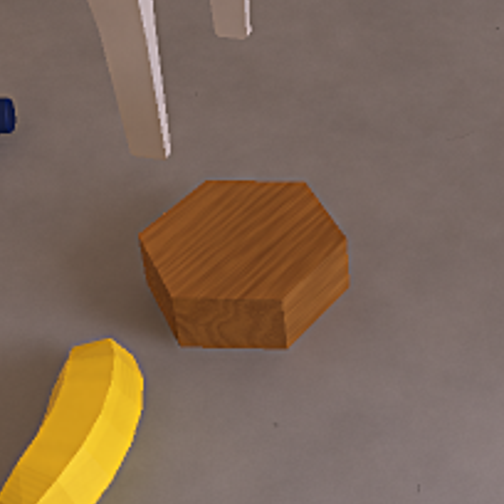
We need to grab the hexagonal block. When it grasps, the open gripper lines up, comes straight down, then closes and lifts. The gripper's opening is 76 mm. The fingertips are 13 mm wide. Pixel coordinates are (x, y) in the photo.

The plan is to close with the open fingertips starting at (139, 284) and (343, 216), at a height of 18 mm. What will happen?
It's held firmly, and lifts cleanly.
